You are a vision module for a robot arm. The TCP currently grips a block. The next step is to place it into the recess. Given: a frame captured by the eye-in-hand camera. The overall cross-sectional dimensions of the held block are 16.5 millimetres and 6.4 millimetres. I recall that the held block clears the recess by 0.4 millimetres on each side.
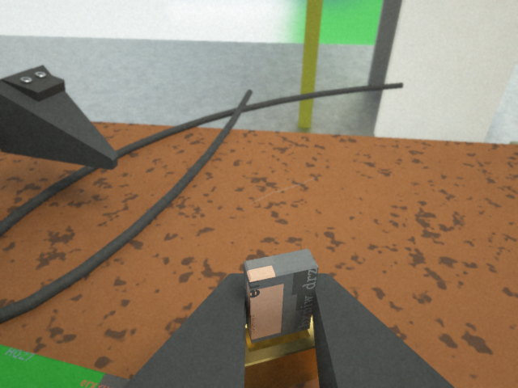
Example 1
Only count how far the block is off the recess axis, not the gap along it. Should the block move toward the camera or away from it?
toward
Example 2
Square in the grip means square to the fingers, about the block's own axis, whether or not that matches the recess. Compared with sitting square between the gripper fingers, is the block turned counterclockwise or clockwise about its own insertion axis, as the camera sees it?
Counterclockwise
